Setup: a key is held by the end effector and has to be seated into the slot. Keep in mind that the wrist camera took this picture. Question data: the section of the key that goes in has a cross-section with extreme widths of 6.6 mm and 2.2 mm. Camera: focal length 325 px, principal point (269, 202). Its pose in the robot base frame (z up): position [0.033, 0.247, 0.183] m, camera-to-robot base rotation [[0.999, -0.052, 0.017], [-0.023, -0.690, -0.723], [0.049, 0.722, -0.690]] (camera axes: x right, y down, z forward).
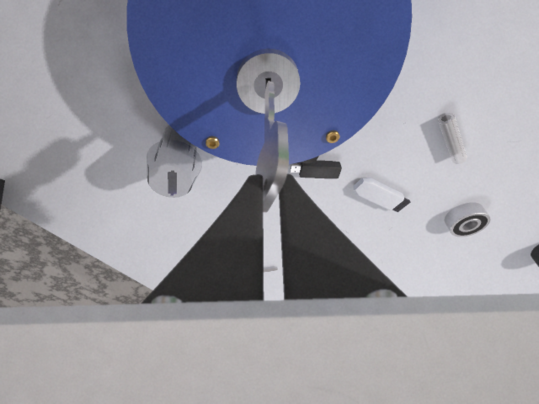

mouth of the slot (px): (268, 85)
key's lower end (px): (269, 83)
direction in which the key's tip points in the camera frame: [0.00, -0.82, 0.57]
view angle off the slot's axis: 27°
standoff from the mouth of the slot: 6.4 mm
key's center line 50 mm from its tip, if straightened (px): (278, 161)
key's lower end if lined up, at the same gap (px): (269, 92)
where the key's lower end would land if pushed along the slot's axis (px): (269, 76)
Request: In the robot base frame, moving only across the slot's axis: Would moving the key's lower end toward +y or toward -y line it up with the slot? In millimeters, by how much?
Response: -y, 4.1 mm
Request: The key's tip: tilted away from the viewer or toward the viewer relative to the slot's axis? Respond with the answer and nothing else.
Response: toward
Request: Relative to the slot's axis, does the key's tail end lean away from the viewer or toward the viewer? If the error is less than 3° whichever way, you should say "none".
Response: away
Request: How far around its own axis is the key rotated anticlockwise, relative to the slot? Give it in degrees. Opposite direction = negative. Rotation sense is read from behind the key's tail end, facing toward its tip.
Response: -19
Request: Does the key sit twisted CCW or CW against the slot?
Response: It sits twisted 19° CW.
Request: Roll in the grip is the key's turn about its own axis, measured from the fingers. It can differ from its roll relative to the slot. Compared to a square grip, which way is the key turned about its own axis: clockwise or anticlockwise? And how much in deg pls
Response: clockwise, 19°
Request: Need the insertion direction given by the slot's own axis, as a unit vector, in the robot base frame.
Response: [0.00, 0.00, -1.00]
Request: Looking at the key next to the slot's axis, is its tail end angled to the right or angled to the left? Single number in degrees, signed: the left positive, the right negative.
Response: 4
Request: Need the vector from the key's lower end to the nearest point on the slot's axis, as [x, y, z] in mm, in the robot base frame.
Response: [-0.4, -4.1, 0.0]
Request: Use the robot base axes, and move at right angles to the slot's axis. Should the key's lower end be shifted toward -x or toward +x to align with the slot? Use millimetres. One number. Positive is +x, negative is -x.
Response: -0.4
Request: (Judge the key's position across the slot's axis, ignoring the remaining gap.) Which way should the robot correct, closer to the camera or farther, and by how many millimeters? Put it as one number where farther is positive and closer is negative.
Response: +4.0 mm
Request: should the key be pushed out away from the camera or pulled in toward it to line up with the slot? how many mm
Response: pushed out away from the camera, 4.0 mm
